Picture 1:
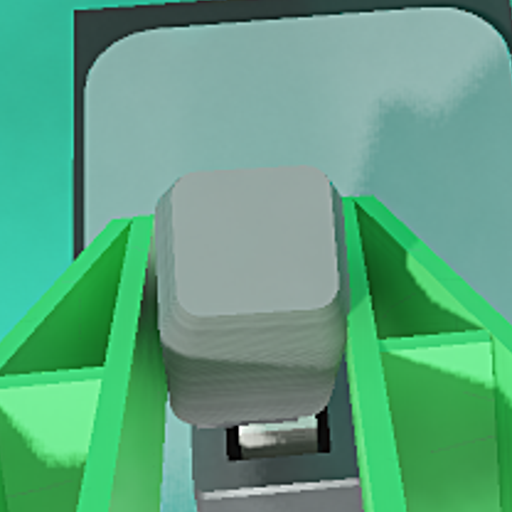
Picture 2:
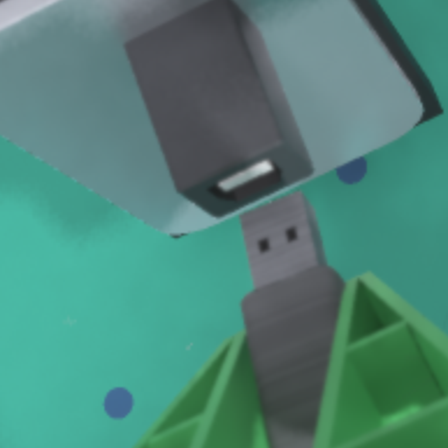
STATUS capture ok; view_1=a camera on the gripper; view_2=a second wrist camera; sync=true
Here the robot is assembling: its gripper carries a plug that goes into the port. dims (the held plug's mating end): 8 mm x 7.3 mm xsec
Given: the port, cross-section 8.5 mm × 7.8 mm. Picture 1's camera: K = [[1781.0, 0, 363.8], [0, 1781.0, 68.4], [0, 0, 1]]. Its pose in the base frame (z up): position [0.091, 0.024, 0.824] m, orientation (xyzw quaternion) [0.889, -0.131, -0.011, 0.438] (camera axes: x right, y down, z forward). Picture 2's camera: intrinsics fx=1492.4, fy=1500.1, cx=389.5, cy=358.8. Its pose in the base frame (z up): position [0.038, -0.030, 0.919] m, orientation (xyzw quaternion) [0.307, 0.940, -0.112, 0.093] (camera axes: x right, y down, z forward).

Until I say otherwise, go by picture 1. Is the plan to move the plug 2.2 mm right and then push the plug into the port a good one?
Not yet. Tilt the plug's tail end 3° left and 17° away from the camera, pivoting on its leading end. Then make that move, and guide it straight in.
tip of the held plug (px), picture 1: (245, 380)
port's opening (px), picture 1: (276, 413)
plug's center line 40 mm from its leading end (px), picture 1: (254, 245)
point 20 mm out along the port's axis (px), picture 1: (263, 287)
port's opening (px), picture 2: (248, 183)
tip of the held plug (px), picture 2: (281, 216)
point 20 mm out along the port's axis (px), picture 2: (305, 333)
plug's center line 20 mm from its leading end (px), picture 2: (312, 357)
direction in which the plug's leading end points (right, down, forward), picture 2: [-0.21, -0.84, 0.50]
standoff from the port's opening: 5.5 mm
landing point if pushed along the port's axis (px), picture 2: (265, 176)
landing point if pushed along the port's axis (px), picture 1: (249, 412)
